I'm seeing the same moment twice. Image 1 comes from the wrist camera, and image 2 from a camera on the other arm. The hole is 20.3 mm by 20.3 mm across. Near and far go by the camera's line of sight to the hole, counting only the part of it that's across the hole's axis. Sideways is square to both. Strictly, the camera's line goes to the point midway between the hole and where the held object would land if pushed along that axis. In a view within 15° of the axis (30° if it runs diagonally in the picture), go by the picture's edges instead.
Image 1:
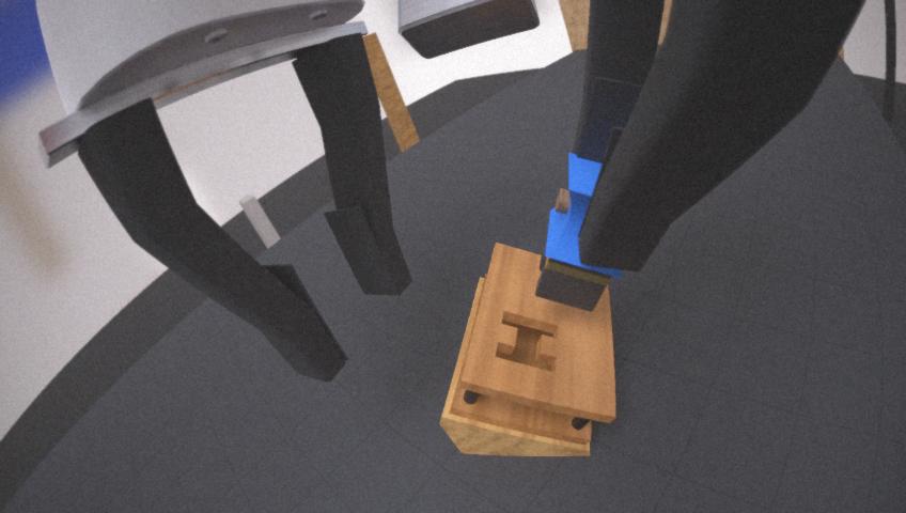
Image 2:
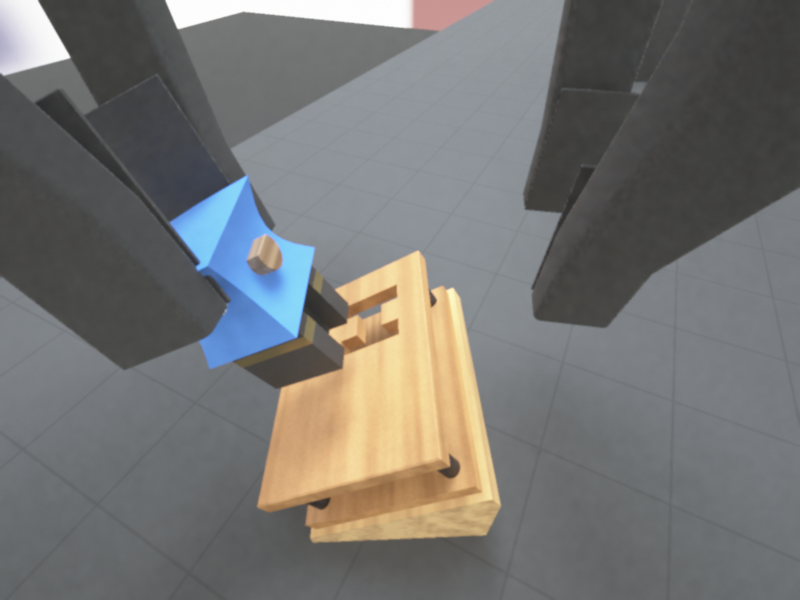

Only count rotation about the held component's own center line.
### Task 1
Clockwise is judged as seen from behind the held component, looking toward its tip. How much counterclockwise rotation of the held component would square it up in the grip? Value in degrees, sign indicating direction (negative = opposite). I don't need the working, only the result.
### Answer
9
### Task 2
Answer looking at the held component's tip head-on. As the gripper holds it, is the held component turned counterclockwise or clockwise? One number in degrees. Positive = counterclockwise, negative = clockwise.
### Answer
9
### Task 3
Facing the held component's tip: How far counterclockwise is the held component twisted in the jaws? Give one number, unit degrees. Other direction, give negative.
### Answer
9
